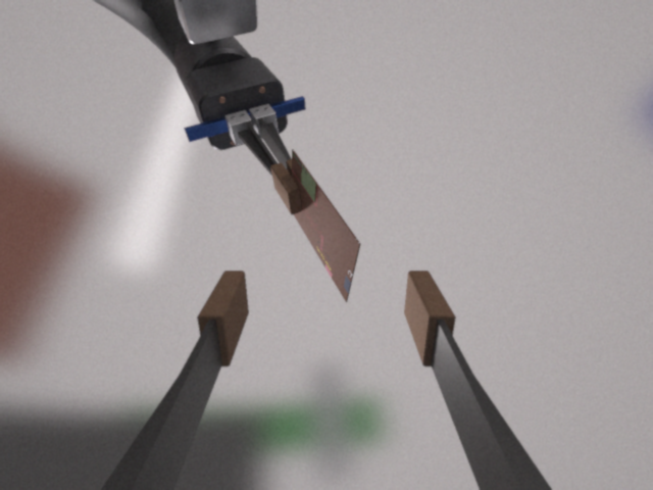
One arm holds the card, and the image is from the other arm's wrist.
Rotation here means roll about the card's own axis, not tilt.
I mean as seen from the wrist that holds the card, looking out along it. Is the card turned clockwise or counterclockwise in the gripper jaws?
counterclockwise
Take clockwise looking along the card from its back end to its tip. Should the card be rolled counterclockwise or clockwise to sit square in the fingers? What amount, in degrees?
clockwise, 6°
